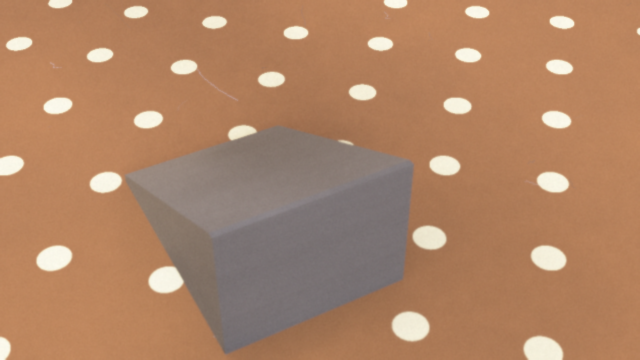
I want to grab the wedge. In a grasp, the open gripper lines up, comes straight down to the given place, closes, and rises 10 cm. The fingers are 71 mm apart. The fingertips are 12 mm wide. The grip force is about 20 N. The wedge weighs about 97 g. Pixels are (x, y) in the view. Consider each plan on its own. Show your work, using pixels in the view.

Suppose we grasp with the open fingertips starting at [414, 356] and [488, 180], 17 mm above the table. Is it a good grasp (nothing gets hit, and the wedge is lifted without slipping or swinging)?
Way in: clear.
Between the pads: nothing. They close 8 mm to the side of it.
Answer: No

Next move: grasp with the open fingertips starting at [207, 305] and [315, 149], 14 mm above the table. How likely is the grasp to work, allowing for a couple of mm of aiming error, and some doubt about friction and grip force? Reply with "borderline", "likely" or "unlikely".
Way in: a finger hits the wedge at [213, 233].
Answer: unlikely
